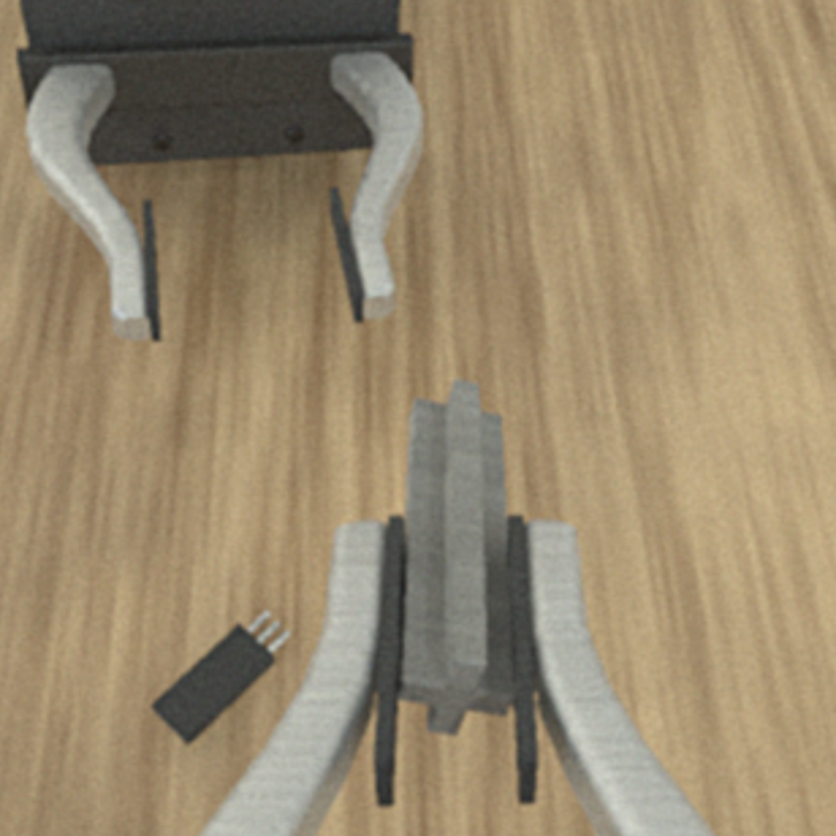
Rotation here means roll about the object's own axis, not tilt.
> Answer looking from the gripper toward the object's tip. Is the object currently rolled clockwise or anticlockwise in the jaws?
Clockwise

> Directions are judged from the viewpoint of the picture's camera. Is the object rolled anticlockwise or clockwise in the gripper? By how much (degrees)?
Clockwise, 14°
